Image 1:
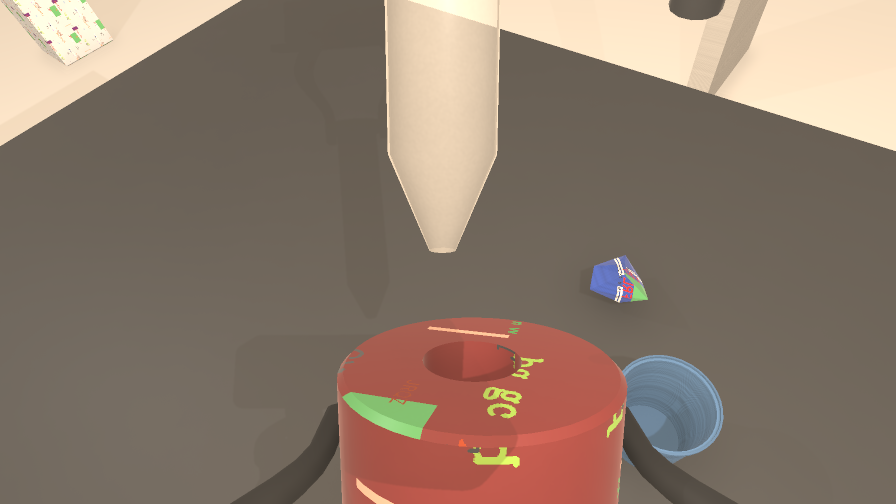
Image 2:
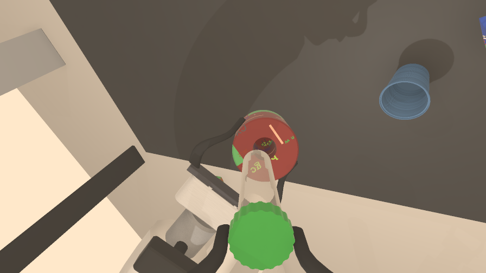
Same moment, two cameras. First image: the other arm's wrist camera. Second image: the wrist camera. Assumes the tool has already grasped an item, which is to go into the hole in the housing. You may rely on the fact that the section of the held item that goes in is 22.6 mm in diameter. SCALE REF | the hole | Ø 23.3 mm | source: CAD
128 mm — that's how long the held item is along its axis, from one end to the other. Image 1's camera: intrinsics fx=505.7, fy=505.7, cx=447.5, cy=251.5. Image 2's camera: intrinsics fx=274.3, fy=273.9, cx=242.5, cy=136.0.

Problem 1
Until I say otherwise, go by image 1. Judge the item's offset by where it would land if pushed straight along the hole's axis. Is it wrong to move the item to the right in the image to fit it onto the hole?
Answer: No
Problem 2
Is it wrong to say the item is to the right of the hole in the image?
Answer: Yes
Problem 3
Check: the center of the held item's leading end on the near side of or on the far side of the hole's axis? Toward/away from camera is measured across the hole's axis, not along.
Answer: near side
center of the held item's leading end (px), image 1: [442, 250]
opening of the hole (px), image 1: [472, 359]
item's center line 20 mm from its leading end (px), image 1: [442, 155]
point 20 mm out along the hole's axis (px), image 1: [473, 277]
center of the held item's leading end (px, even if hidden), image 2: [256, 156]
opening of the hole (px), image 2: [264, 148]
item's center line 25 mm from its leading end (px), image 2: [256, 165]
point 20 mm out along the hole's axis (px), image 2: [265, 154]
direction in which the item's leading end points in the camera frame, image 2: [0.03, -0.21, 0.98]
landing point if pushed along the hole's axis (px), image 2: [256, 148]
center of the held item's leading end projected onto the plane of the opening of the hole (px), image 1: [442, 368]
